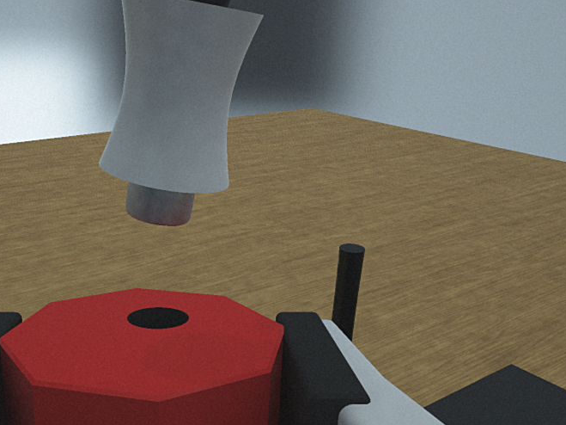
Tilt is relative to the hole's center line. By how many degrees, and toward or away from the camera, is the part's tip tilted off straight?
5.7 degrees, away from the camera.
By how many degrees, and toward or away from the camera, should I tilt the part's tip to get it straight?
5.7 degrees, toward the camera.
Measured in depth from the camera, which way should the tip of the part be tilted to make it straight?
Toward the camera
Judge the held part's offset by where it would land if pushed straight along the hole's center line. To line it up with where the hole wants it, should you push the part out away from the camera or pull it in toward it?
Push out
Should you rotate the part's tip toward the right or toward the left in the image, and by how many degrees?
Toward the right, 9.4°
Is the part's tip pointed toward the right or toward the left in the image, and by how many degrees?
Toward the left, 9.4°
